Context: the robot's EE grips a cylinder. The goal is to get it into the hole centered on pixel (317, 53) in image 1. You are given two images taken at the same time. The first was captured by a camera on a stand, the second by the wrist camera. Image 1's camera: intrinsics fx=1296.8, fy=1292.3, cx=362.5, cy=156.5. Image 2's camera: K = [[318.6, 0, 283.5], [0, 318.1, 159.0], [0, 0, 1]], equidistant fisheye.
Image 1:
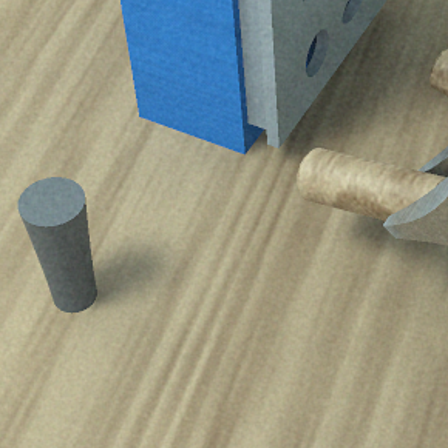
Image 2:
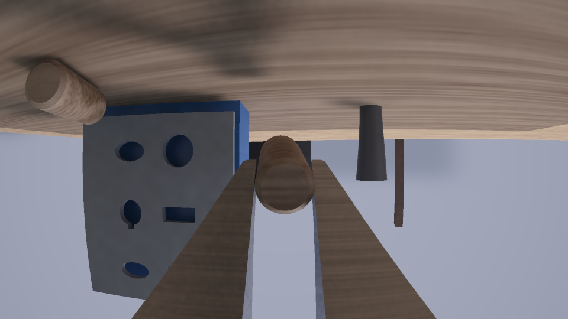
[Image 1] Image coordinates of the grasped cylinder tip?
(309, 173)
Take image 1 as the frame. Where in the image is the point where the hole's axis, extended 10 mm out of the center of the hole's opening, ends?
(349, 63)
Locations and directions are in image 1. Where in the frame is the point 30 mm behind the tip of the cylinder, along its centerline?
(413, 198)
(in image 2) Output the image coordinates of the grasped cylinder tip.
(280, 154)
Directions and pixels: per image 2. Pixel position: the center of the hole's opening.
(177, 150)
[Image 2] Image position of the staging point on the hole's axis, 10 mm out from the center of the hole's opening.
(168, 149)
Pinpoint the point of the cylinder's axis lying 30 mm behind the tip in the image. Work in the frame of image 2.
(283, 177)
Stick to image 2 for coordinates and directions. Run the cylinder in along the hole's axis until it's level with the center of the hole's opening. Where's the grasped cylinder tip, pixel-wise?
(281, 156)
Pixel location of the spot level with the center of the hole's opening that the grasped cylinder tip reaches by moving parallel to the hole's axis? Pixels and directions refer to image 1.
(240, 148)
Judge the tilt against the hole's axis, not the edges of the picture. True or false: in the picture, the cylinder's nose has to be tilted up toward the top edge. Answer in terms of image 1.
True
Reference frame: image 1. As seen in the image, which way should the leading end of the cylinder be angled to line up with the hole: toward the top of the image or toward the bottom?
top
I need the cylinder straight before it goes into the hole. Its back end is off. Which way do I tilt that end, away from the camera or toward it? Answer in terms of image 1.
Away from the camera.
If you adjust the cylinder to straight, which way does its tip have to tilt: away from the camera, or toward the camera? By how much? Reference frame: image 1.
Toward the camera, 11 degrees
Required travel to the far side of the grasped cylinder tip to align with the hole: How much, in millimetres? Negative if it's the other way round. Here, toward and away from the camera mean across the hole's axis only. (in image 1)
31.2
